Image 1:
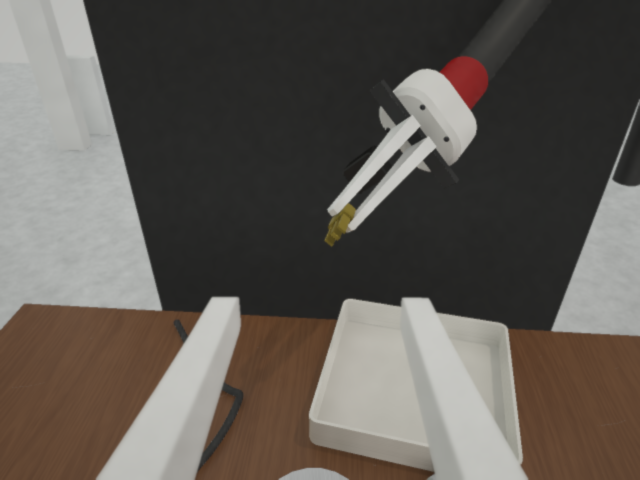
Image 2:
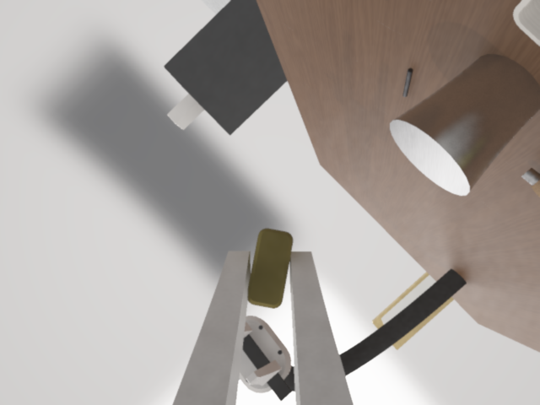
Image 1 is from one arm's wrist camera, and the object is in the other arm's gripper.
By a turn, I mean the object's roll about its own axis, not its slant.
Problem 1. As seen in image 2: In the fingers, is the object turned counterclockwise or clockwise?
Clockwise
